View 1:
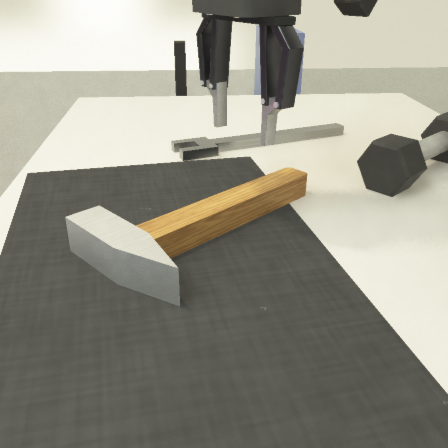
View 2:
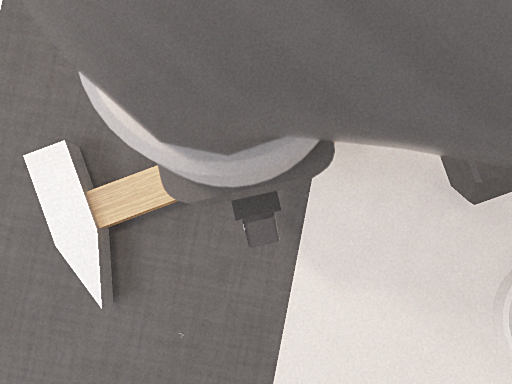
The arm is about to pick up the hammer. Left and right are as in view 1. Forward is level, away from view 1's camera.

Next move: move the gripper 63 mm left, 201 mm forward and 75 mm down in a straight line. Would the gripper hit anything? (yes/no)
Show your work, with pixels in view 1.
Path of the gripper's tip: [242, 134] to [188, 144]
Height above the table: 80 mm to 5 mm
After 209 mm, a finger hits the wrench at [208, 148].
Answer: yes
